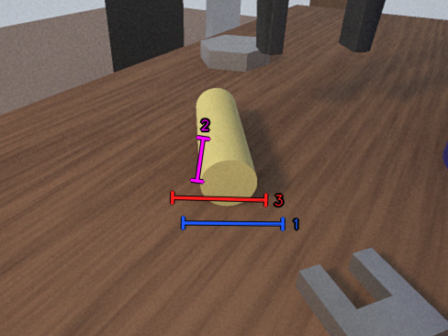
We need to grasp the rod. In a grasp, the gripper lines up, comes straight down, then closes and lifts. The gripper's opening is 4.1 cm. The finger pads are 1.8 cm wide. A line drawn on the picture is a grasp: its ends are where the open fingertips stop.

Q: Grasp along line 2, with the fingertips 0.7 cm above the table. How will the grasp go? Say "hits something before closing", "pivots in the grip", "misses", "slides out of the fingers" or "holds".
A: hits something before closing
